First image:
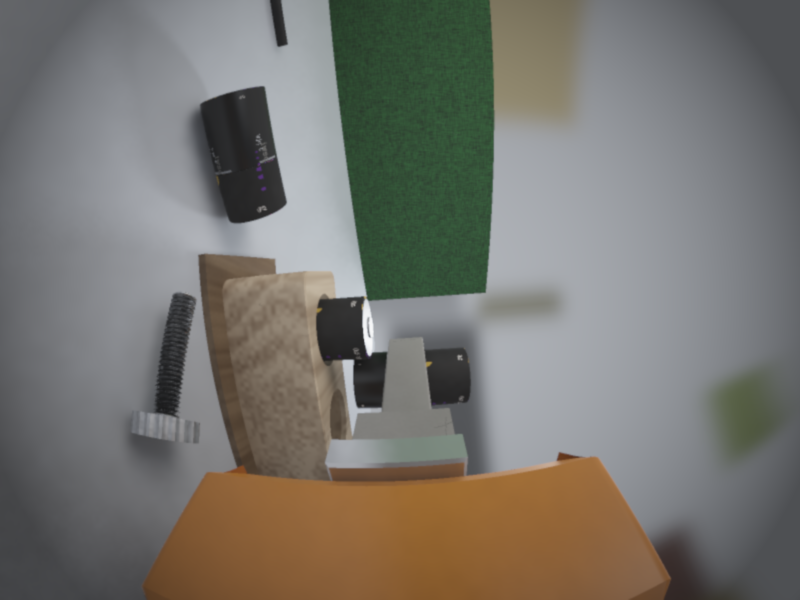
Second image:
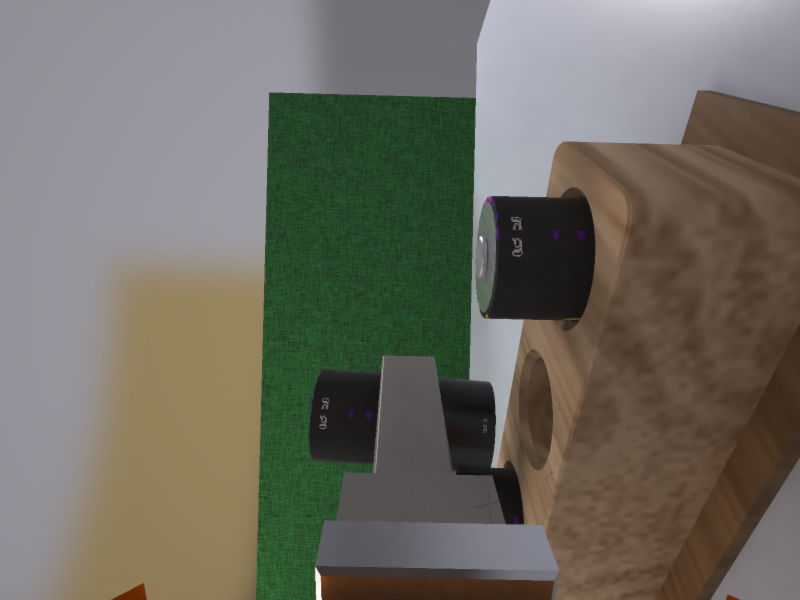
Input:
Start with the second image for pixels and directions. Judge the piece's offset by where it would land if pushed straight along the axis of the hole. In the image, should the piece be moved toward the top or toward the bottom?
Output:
Top
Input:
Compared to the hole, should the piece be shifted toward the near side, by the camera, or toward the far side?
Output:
Toward the near side, 18.1 mm.
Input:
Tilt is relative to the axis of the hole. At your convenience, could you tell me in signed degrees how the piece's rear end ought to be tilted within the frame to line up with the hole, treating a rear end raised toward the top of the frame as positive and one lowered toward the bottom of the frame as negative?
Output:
-3°
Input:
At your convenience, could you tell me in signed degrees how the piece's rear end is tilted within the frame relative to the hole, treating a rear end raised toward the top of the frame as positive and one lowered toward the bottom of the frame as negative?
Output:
+3°
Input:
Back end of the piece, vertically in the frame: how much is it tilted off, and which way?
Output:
3°, up
